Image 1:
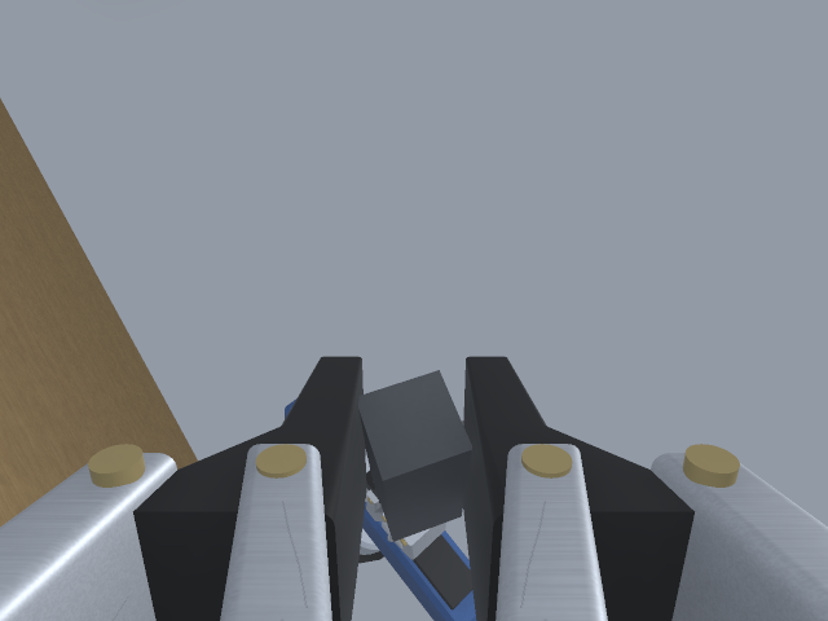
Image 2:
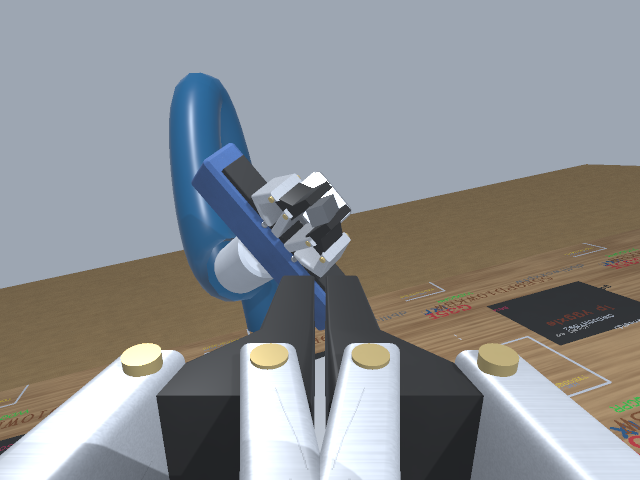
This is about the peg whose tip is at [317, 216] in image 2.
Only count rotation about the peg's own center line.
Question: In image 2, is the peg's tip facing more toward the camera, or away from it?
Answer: Toward
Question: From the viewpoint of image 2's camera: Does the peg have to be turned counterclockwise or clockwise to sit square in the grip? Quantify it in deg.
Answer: 20 degrees counterclockwise
